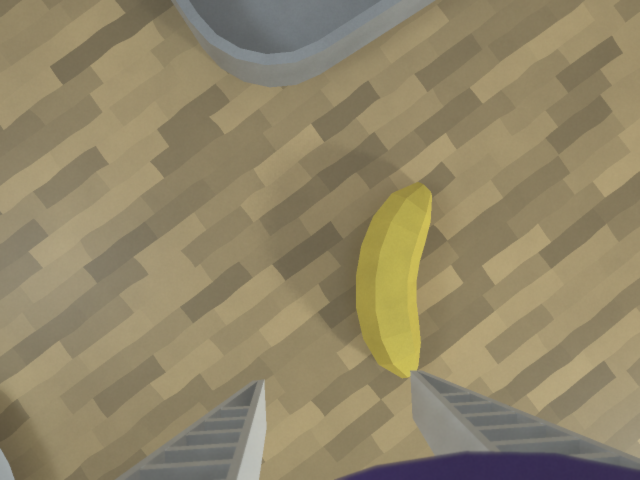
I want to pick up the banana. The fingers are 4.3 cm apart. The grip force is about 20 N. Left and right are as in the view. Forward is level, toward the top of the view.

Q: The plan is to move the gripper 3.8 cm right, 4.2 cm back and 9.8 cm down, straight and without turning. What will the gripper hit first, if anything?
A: Nothing
